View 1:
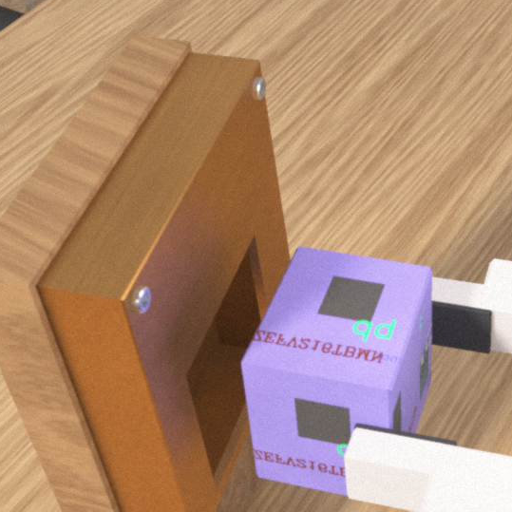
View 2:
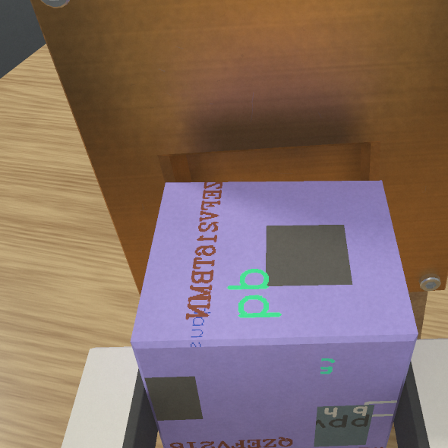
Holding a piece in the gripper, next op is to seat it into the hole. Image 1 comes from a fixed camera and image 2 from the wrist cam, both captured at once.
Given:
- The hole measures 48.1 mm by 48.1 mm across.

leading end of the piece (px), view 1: (276, 359)
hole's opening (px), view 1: (235, 362)
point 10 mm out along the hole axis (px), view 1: (269, 368)
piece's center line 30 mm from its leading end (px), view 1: (380, 379)
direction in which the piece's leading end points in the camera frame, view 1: [-0.97, -0.14, 0.22]
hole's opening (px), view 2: (277, 227)
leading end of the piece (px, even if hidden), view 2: (275, 251)
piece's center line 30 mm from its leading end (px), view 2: (276, 365)
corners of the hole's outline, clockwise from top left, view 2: (167, 161), (372, 148), (366, 280), (201, 291)
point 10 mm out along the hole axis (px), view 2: (278, 255)
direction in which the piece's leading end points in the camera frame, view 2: [-0.05, -0.65, 0.76]
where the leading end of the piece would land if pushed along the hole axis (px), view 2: (275, 213)
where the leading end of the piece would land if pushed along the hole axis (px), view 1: (233, 352)
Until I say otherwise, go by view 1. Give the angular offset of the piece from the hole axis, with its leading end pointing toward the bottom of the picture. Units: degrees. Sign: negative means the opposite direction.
-0.5
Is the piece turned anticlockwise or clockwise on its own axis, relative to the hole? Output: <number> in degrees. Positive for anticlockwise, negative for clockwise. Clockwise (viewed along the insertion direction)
-4.0
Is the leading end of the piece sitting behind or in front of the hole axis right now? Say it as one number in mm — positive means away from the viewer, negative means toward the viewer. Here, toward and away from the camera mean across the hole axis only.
-4.0
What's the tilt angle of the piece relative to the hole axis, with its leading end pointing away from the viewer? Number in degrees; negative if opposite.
-0.7
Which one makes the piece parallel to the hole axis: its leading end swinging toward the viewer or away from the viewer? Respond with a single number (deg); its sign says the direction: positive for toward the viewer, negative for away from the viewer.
-0.7
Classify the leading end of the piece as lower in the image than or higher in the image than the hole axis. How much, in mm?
higher, 2.7 mm
